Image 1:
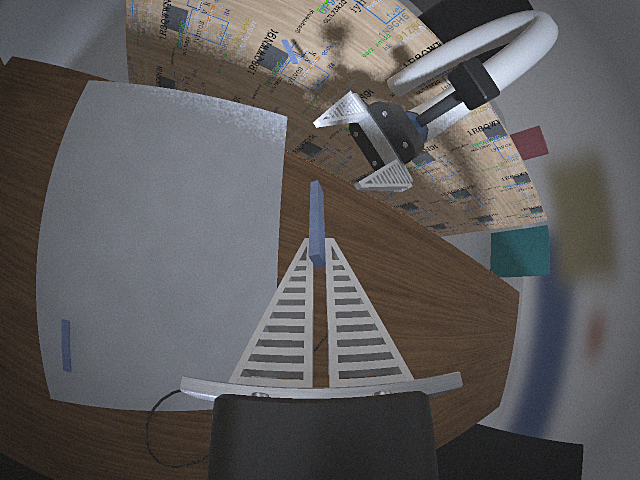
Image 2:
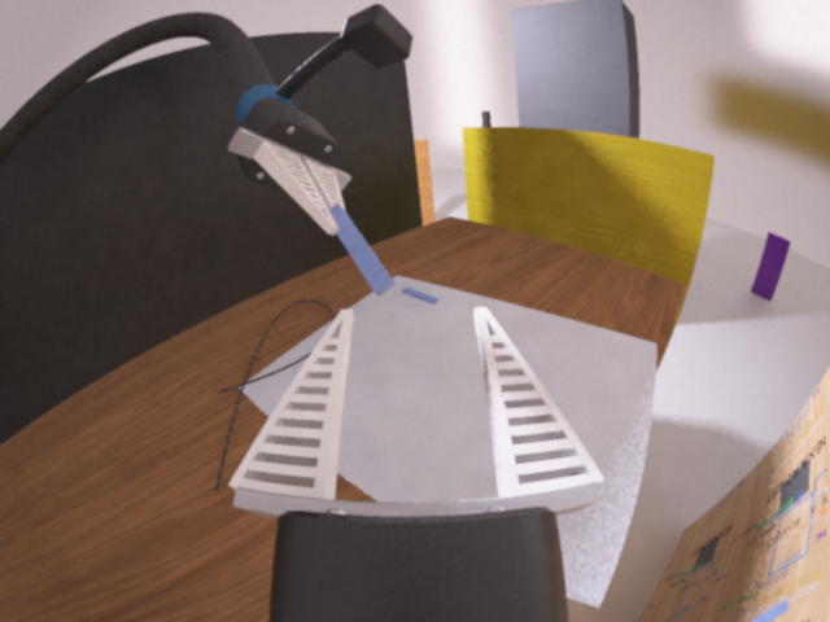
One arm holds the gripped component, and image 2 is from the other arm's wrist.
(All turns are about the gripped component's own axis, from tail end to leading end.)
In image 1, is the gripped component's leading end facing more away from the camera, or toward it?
away
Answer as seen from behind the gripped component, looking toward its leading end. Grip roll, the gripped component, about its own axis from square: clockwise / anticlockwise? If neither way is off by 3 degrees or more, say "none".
anticlockwise
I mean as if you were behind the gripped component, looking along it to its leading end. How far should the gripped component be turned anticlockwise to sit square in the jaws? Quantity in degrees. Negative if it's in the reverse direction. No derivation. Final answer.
-19.0
